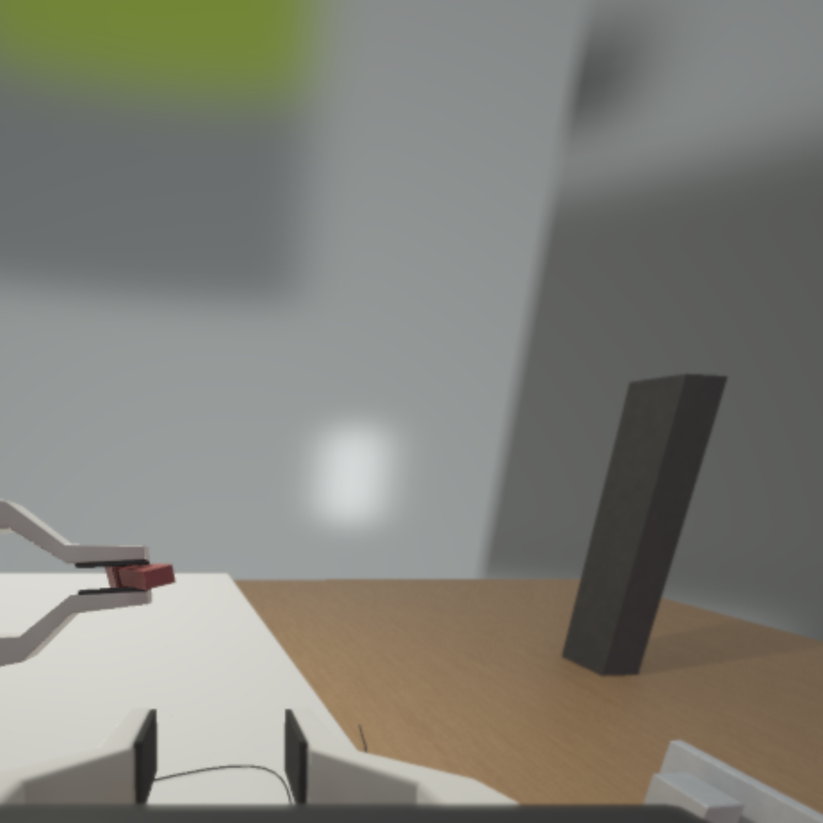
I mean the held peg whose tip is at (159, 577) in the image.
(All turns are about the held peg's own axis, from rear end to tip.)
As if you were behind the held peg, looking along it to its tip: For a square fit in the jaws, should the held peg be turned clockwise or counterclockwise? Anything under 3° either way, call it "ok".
counterclockwise
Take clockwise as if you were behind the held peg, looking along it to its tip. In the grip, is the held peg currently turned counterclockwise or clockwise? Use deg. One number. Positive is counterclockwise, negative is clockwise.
-10.1
